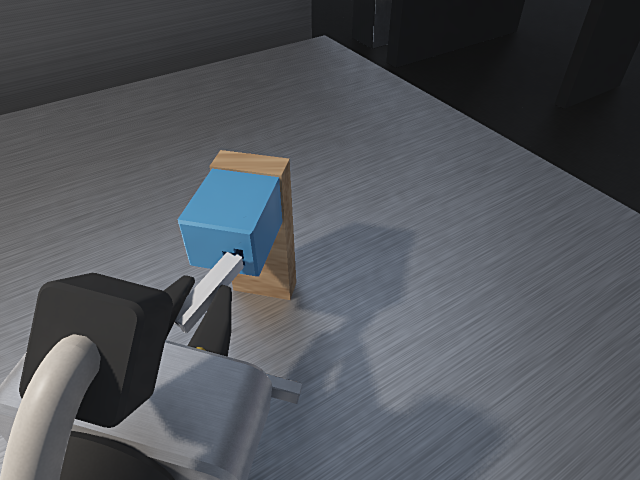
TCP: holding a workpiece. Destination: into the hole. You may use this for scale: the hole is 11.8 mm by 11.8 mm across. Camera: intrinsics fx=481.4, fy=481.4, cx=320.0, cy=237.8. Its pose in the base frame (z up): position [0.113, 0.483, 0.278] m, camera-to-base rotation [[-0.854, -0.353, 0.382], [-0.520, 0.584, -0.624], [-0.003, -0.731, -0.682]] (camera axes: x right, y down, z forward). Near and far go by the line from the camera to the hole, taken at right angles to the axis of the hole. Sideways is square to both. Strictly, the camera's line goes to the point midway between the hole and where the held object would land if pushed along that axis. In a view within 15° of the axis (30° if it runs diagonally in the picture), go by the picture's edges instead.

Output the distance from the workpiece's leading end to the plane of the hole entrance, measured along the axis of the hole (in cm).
0.27 cm
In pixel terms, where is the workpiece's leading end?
[235, 257]
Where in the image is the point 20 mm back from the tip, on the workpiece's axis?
[211, 284]
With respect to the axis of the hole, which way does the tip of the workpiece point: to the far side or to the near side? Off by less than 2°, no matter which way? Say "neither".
near side
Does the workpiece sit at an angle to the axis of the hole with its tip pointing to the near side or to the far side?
near side
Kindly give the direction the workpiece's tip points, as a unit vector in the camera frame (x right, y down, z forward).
[0.53, -0.69, 0.50]
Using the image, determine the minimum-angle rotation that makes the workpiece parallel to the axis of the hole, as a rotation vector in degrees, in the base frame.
[9, 3, 20]
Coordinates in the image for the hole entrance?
[233, 256]
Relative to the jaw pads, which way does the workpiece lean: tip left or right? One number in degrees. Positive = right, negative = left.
18.3
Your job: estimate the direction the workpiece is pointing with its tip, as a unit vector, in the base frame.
[-0.02, -0.99, 0.16]
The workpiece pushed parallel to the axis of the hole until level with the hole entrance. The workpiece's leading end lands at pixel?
[237, 253]
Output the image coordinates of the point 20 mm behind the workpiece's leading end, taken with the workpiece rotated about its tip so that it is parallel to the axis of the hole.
[222, 284]
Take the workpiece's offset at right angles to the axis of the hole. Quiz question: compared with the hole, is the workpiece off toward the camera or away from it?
Toward it
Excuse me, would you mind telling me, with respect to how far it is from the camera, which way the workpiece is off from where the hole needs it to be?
Too near the camera
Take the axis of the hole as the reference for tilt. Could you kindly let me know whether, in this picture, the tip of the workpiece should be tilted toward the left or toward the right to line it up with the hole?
The tip should be tilted toward the left.
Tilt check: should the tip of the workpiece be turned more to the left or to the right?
left
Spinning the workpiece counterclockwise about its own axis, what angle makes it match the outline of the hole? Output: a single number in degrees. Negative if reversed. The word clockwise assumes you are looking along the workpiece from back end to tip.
7.4
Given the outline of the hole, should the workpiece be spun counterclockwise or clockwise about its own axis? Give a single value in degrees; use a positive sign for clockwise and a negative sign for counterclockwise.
-7.4
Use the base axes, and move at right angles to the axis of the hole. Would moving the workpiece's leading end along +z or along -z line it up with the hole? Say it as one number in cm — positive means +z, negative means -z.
-0.25
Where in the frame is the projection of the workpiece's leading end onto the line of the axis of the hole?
[231, 259]
